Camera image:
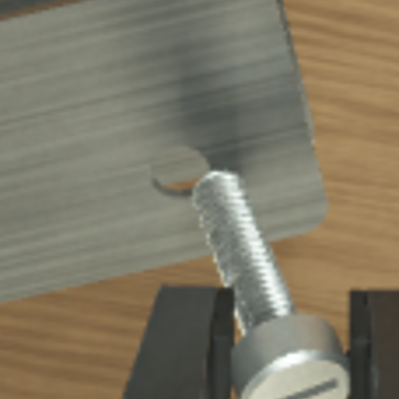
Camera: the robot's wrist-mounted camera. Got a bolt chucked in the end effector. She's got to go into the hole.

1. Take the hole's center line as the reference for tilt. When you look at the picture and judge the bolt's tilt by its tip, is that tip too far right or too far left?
The tip is too far left.
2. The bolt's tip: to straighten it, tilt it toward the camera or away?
Away, by 11°.
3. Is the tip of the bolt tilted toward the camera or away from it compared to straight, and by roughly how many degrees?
Toward the camera, 11°
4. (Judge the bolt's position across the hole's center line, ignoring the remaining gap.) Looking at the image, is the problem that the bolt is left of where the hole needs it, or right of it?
It's right of it.
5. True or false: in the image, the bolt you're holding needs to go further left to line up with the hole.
True
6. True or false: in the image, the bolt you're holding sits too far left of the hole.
False
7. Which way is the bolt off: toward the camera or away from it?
Away from the camera, 2.3 mm.
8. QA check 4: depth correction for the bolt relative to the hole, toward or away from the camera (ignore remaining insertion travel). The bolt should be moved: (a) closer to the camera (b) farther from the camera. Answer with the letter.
a
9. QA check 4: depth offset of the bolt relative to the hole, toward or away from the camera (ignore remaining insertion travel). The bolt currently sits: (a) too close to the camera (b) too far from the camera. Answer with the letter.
b
